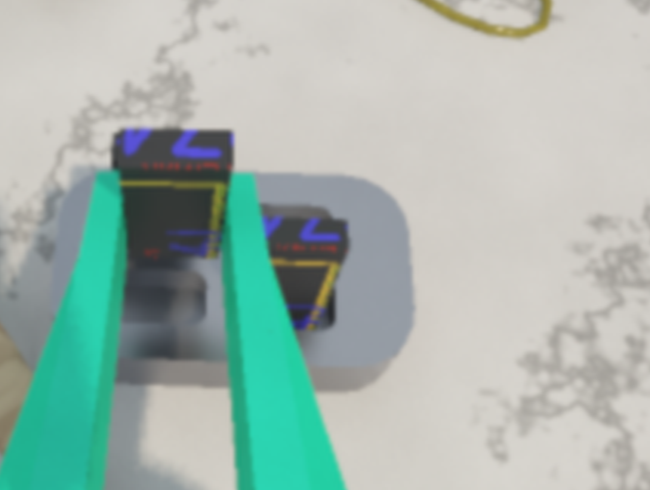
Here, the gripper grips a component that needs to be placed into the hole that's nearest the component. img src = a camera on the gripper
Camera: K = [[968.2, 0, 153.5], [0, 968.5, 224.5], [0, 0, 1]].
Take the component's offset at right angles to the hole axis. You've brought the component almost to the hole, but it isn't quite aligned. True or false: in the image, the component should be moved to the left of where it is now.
True
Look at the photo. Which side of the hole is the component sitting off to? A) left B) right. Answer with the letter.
B
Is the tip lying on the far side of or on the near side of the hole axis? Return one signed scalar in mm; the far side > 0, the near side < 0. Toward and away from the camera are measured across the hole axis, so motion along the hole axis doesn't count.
-0.2
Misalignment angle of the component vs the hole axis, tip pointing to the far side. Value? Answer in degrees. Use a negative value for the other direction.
+7
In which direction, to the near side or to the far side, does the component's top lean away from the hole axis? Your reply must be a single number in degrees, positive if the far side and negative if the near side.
-7
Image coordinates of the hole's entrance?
(153, 296)
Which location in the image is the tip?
(174, 241)
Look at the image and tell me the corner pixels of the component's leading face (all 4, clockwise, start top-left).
(129, 224), (218, 226), (218, 258), (128, 256)
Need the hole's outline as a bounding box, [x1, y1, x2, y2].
[97, 267, 207, 326]
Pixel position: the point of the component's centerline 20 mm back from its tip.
(174, 198)
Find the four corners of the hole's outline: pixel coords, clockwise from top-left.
(101, 267), (207, 271), (206, 326), (97, 321)
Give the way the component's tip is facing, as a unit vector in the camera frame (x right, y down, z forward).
[0.01, 0.33, 0.94]
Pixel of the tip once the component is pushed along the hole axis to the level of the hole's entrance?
(172, 297)
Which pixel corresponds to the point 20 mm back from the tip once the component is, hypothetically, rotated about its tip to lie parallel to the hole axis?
(175, 183)
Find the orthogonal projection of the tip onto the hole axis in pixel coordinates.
(151, 240)
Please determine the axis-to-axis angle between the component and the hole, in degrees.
7
